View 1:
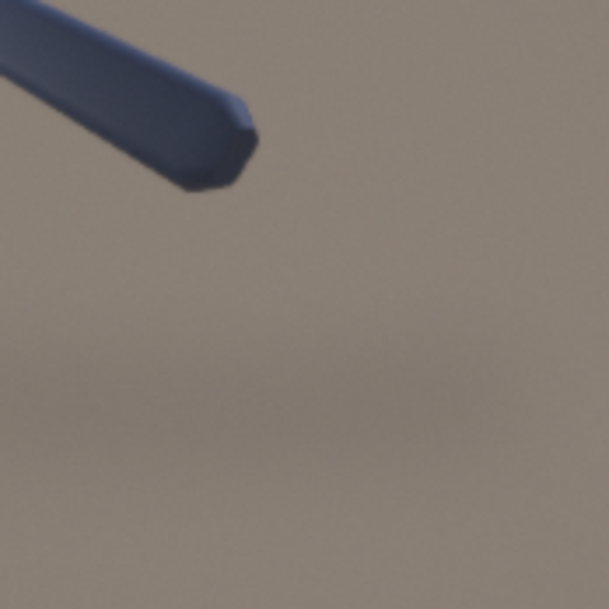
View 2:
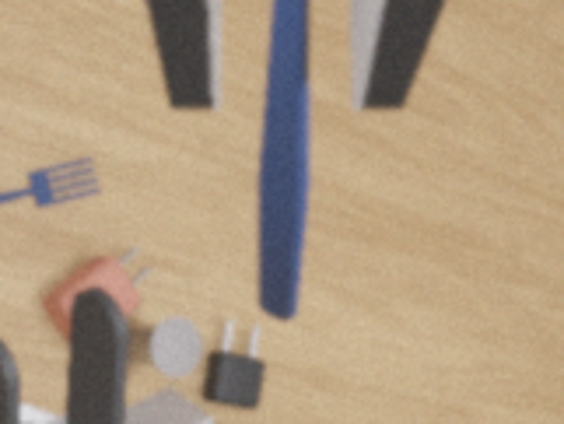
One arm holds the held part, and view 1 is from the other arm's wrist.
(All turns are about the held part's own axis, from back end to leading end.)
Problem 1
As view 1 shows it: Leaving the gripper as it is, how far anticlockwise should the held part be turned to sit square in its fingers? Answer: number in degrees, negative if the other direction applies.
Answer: -24
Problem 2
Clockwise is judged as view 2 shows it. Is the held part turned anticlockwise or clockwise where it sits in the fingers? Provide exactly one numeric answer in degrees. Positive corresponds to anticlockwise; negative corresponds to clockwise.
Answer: -24
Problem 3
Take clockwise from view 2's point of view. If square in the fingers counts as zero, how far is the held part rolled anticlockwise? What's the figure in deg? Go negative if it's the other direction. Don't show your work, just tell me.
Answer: -24
